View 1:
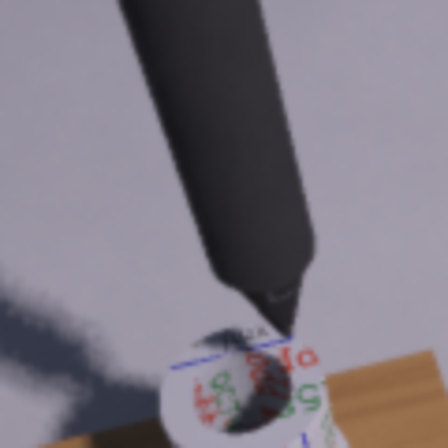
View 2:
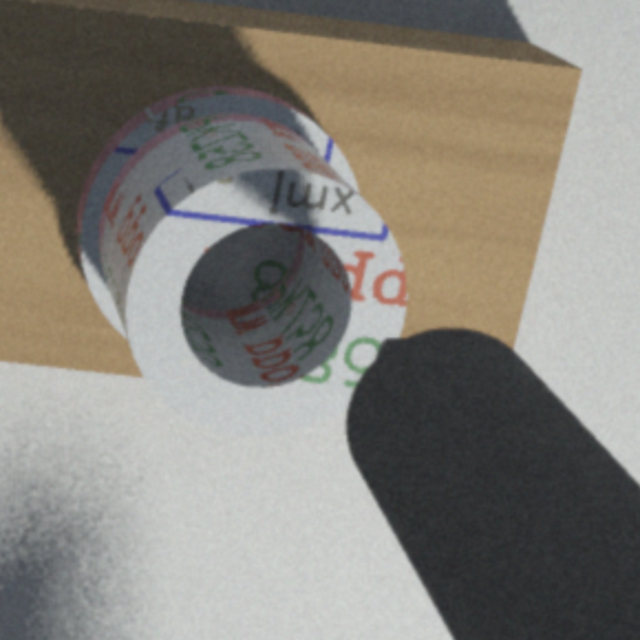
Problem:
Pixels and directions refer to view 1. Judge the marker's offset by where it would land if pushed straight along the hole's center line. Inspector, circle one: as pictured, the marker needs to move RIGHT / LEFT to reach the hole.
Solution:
Left

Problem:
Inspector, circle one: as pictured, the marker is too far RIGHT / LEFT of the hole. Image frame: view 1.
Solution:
Right

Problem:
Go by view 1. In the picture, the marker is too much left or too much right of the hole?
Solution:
Too much right

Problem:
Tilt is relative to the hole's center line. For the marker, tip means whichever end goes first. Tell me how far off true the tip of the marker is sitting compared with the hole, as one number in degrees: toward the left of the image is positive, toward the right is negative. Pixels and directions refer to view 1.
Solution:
-2°

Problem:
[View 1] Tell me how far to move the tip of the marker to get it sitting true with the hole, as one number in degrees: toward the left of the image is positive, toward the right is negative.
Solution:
2°

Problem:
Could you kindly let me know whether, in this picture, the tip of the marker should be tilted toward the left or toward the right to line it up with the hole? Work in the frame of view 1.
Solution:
The tip should be tilted toward the left.
